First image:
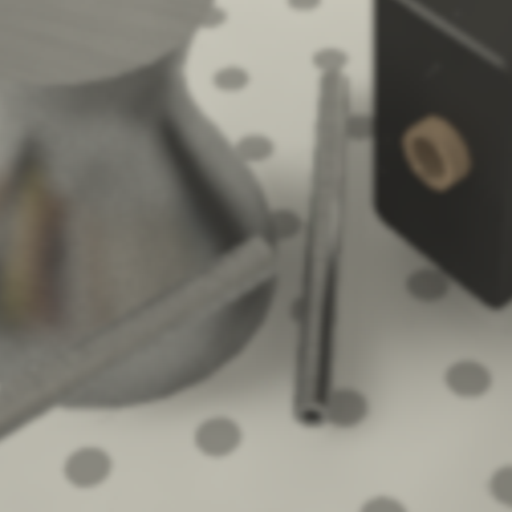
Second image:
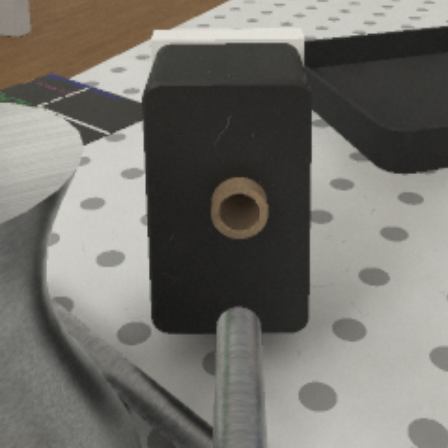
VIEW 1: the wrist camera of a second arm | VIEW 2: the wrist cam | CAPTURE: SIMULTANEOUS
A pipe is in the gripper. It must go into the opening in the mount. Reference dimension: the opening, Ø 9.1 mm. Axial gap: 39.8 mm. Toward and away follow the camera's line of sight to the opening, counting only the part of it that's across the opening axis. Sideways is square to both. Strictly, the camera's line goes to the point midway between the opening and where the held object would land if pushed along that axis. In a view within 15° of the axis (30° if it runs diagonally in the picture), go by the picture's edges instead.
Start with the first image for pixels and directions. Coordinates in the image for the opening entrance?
[427, 158]

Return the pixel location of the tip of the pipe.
[264, 255]

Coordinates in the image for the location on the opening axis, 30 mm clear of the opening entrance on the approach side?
[308, 235]

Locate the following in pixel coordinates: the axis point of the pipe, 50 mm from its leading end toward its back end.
[24, 399]

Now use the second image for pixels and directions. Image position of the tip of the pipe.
[238, 326]

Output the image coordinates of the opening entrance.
[239, 213]

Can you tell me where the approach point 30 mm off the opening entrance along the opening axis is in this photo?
[241, 297]

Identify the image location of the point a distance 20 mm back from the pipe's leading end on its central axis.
[239, 415]

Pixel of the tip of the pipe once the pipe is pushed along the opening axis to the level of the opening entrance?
[237, 207]

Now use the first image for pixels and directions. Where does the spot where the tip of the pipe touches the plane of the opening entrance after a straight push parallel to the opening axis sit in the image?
[426, 151]

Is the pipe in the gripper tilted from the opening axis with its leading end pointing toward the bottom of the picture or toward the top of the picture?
Down

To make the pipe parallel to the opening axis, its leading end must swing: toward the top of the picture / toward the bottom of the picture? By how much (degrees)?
Up, 2°

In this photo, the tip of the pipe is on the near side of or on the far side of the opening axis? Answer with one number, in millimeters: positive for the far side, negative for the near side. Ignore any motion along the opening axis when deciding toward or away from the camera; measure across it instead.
-0.9

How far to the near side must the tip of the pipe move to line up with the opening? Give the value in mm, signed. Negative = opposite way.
-0.9

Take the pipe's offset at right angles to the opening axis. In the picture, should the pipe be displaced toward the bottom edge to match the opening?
Yes

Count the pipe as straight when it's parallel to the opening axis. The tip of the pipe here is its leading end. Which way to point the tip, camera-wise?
Toward the camera.

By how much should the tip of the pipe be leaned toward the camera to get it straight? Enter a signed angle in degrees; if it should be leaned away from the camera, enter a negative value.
2°

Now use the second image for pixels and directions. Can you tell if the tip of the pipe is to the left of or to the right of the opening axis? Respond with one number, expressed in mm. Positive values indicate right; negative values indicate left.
-0.5
